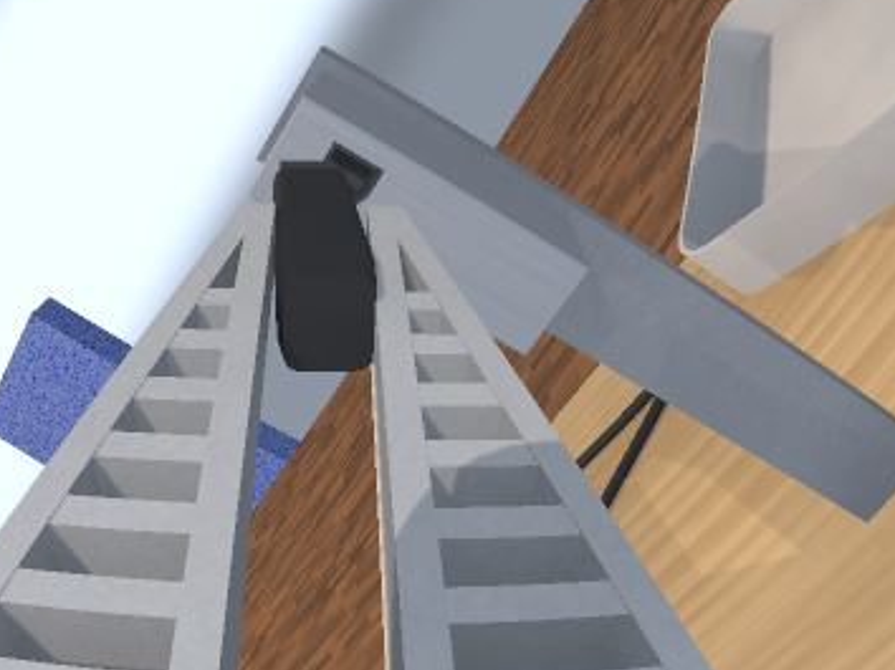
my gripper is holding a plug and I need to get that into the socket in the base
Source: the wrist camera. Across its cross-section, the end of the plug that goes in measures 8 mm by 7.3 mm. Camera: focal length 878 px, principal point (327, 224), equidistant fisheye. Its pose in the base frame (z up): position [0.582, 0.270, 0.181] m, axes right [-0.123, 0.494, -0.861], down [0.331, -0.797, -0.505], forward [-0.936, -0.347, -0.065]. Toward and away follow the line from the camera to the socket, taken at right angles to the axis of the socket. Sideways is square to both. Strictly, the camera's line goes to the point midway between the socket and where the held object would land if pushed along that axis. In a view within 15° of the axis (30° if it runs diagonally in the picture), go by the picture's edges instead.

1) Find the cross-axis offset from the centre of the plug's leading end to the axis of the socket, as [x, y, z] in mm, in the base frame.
[0.0, -2.5, -6.1]
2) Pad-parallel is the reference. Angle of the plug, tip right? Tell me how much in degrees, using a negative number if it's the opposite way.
-4
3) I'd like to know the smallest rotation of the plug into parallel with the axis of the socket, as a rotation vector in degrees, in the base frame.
[0, -9, -7]
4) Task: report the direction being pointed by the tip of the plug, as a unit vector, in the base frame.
[-0.98, -0.11, 0.15]
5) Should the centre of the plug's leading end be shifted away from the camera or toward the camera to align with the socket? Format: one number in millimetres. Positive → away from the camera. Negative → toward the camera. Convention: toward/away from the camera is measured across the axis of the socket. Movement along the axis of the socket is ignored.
3.3
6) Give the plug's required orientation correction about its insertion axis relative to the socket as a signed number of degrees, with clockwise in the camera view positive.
28°
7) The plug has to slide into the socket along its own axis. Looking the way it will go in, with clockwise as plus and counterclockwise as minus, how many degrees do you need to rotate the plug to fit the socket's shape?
+28°
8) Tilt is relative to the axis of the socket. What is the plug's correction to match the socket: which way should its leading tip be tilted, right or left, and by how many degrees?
Right, 10 degrees
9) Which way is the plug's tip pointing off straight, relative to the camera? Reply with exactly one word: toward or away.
away
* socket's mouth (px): (345, 178)
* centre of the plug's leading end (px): (305, 183)
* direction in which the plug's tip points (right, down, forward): [-0.07, -0.31, 0.95]
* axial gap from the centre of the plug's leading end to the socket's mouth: 21.2 mm
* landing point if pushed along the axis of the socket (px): (323, 148)
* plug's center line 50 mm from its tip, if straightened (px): (233, 326)
